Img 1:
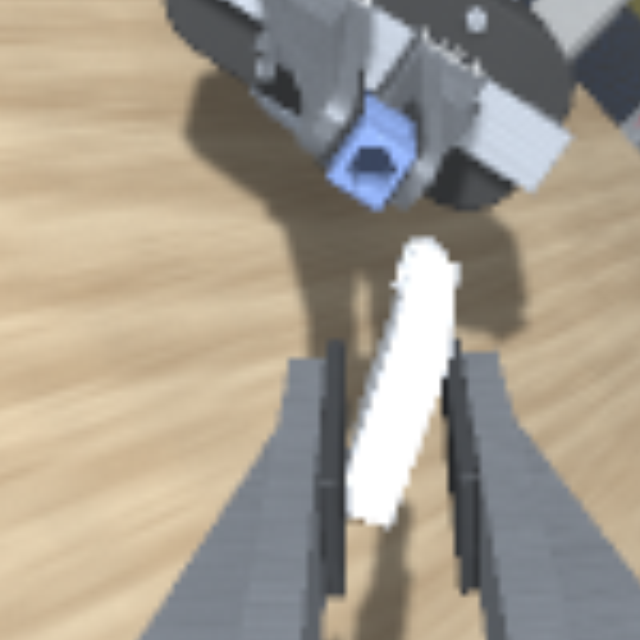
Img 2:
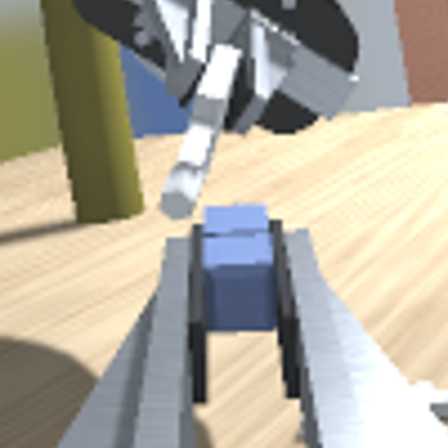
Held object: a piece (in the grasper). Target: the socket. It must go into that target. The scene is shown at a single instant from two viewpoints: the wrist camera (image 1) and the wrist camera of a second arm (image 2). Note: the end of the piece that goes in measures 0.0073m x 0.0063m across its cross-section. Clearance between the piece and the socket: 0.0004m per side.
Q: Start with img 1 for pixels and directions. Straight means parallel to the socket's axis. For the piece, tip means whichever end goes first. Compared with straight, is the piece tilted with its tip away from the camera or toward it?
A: It's tilted with its tip away from the camera.
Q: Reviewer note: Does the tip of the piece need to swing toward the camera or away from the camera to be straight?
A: The tip needs to swing 6° toward the camera.
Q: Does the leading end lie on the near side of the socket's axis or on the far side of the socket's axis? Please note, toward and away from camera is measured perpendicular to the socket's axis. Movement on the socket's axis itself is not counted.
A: far side
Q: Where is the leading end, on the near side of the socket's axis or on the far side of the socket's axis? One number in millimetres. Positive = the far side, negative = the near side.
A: +8
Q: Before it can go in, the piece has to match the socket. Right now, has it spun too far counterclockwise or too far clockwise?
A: counterclockwise
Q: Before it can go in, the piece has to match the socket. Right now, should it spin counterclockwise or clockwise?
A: clockwise
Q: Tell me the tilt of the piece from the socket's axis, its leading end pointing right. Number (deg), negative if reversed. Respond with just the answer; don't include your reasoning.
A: +4
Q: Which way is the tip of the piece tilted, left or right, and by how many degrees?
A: Right, 4 degrees
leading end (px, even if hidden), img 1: (423, 258)
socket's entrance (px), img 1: (371, 169)
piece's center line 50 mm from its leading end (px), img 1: (404, 364)
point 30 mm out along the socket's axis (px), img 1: (372, 229)
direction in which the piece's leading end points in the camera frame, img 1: [0.07, -0.16, 0.98]
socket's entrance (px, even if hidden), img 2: (237, 235)
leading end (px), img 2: (176, 206)
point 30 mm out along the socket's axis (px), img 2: (233, 171)
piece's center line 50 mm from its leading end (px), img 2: (209, 114)
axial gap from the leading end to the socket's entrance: 20 mm
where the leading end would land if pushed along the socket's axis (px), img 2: (172, 252)
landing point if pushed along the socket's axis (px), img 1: (418, 216)
